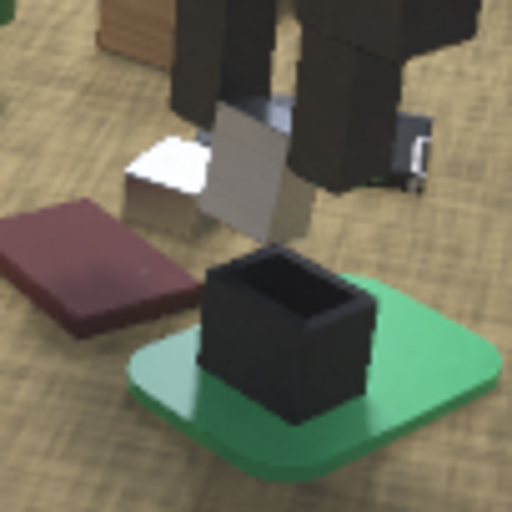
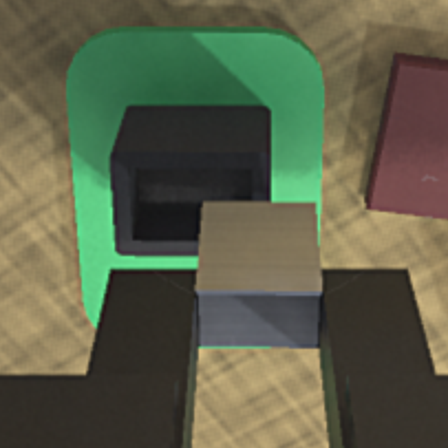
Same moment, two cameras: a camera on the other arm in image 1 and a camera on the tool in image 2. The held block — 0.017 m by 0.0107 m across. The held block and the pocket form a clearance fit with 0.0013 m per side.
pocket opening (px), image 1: (292, 285)
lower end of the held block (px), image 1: (251, 224)
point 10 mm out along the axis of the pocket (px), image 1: (298, 234)
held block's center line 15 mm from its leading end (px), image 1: (269, 144)
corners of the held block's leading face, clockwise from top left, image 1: (199, 210), (238, 204), (303, 239), (264, 246)
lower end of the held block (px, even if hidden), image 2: (259, 227)
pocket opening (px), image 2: (191, 205)
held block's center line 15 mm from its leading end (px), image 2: (259, 295)
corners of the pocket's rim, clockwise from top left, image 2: (128, 168), (252, 169), (252, 242), (132, 241)
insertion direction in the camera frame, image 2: [0.02, -0.41, 0.91]
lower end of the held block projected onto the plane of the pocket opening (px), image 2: (259, 205)
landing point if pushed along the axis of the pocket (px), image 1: (247, 260)
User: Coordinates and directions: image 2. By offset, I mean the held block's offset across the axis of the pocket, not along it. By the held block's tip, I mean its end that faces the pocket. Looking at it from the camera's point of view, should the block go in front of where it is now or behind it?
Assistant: behind
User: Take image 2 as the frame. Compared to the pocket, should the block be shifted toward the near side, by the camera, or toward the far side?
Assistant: Toward the far side, 1 mm.
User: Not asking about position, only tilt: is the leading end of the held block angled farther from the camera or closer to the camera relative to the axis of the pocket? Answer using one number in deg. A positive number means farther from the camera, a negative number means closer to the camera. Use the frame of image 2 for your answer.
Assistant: -9
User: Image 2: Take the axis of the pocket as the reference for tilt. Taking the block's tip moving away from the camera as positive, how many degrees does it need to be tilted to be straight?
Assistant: 9°
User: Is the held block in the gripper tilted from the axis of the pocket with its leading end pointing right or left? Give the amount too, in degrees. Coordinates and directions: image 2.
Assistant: 1 degree left
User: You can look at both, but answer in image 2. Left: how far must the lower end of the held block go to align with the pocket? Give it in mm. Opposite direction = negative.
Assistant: +11
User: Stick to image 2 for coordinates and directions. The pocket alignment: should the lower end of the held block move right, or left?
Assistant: left
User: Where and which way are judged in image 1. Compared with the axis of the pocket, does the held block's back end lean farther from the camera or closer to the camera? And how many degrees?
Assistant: 7 degrees farther
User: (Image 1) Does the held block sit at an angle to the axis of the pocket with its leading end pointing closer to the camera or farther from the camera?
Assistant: closer
